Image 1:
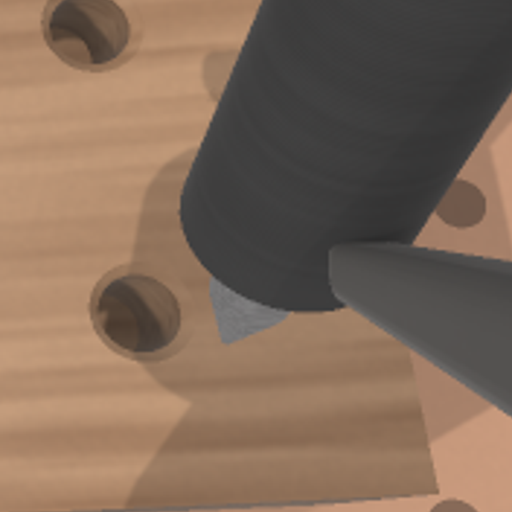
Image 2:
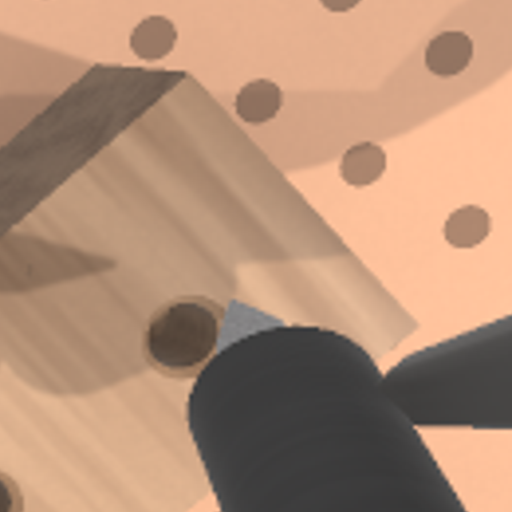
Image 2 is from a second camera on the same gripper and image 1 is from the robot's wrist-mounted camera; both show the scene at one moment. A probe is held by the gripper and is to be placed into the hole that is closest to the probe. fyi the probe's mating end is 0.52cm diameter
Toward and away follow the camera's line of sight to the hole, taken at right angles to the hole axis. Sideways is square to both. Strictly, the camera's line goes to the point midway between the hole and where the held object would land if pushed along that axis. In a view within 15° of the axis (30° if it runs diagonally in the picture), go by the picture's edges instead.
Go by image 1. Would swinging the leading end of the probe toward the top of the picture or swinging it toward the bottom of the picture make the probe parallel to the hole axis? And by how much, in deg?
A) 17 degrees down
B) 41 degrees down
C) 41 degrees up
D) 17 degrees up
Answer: D

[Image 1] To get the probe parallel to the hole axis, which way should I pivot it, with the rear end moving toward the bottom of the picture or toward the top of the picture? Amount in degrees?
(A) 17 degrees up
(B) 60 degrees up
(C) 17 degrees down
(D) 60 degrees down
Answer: C

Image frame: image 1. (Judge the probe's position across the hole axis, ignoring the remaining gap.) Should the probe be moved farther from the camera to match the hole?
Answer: No

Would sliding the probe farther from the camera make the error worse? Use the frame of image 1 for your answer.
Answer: Yes

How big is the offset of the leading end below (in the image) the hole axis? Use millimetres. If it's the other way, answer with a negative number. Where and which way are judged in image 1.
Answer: 3.9

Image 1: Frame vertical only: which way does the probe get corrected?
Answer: Toward the top
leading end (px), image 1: (226, 339)
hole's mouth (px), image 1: (142, 312)
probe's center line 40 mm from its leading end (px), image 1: (379, 52)
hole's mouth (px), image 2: (186, 337)
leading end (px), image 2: (233, 304)
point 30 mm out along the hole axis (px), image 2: (356, 412)
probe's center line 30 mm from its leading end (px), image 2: (318, 473)
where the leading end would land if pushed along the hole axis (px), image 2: (194, 289)
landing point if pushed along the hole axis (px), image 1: (191, 351)
